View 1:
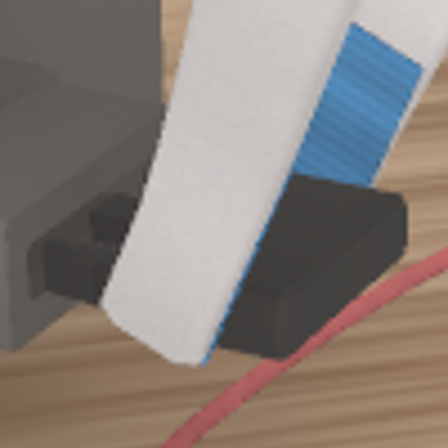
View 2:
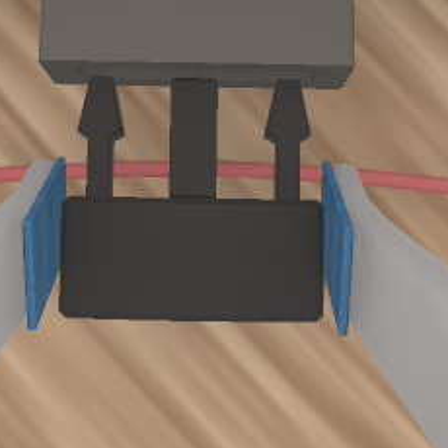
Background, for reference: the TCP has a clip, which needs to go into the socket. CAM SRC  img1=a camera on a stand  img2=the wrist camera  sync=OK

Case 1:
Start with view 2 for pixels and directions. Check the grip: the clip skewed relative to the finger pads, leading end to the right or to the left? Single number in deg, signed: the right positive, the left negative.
0
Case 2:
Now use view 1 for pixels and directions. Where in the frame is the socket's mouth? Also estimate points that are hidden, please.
(95, 225)
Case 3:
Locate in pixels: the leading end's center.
(101, 225)
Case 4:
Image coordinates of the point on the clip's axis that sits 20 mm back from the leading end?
(232, 252)
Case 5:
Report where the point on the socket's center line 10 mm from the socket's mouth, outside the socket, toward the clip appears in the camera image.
(160, 239)
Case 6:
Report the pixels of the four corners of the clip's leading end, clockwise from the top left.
(42, 244), (156, 160), (157, 207), (44, 293)
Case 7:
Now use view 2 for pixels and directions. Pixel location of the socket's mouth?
(196, 75)
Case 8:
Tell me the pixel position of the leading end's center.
(195, 82)
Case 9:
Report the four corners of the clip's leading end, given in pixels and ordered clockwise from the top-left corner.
(89, 76), (300, 79), (296, 87), (94, 84)
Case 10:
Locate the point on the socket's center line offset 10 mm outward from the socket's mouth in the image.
(195, 137)
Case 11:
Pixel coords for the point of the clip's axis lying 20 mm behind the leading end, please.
(192, 208)
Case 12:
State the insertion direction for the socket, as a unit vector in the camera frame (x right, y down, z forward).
[0.01, -0.98, 0.19]
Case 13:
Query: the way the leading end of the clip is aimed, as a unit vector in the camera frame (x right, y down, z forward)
[0.01, -0.98, 0.19]
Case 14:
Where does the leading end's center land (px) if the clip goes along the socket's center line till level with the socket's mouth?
(195, 75)
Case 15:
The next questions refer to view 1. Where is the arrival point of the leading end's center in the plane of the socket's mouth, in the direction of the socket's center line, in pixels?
(94, 223)
